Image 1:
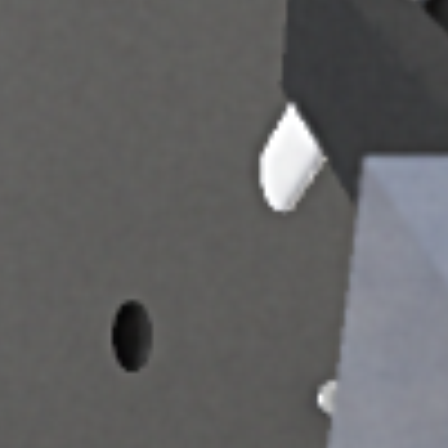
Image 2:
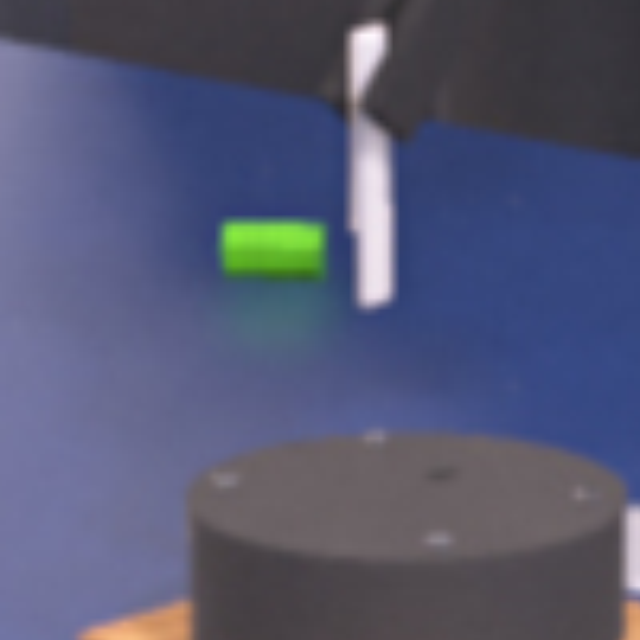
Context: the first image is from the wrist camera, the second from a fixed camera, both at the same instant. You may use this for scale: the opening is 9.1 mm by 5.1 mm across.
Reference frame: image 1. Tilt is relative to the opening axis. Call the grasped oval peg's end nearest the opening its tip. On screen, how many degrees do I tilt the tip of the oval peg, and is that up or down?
5.9°, up
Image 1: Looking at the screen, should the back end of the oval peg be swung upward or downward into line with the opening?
downward
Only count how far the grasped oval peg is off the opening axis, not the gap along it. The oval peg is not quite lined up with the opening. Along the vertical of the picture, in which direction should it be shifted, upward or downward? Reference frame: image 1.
Downward
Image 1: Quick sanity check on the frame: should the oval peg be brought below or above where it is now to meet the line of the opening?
Below
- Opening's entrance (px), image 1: (132, 336)
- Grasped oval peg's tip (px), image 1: (280, 175)
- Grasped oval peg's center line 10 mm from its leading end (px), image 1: (301, 141)
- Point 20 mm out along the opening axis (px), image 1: (170, 308)
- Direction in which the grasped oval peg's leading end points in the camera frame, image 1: [-0.01, 0.45, 0.89]
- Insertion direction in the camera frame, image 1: [-0.08, 0.35, 0.93]
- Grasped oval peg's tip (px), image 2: (374, 298)
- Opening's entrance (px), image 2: (443, 474)
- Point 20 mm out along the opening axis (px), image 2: (443, 378)
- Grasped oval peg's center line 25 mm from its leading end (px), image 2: (371, 177)
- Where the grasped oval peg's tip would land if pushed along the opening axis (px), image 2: (375, 478)
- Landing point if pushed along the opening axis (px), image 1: (194, 249)
